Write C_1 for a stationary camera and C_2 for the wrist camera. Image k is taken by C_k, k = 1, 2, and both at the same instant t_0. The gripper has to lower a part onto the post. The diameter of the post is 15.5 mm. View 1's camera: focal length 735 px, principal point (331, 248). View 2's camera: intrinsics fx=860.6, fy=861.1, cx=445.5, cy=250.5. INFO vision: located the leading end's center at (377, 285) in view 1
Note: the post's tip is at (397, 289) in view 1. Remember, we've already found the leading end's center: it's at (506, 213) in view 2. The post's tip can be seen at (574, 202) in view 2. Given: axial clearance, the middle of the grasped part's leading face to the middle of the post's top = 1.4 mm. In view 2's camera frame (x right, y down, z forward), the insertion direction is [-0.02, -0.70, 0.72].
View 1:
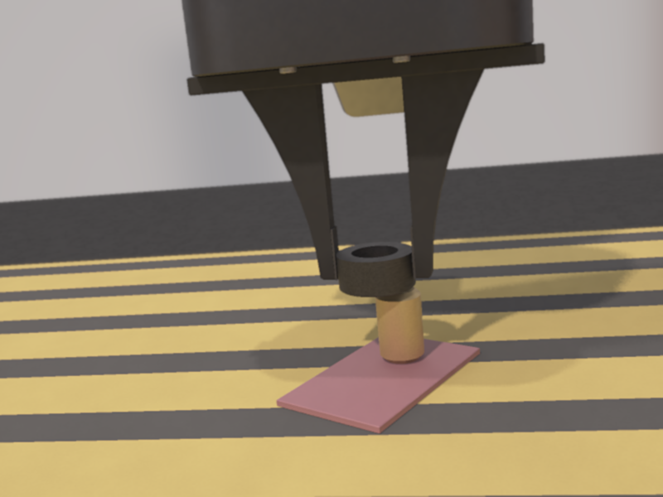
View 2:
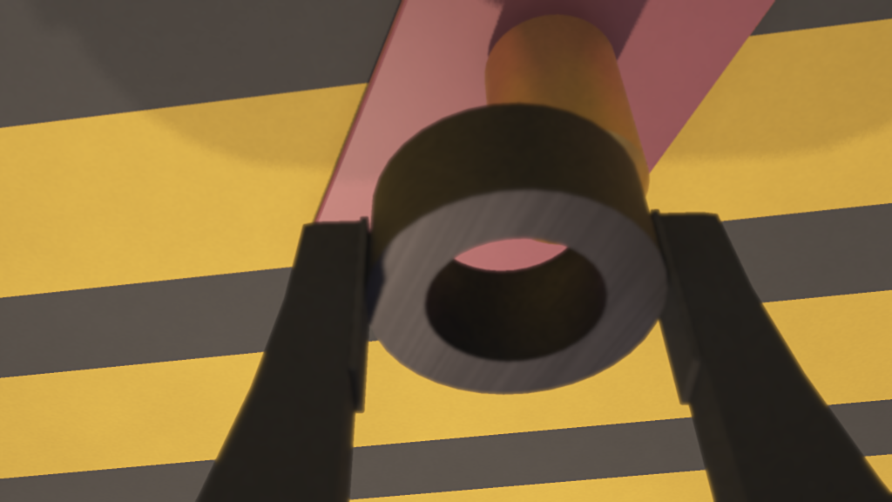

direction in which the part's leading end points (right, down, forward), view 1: [0.09, 0.97, 0.24]
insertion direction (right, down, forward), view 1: [0.09, 0.97, 0.24]
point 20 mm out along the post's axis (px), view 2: (604, 362)
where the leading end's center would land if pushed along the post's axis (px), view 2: (505, 203)
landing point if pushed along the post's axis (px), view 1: (377, 289)
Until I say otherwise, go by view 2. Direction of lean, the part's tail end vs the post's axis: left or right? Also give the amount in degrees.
0°
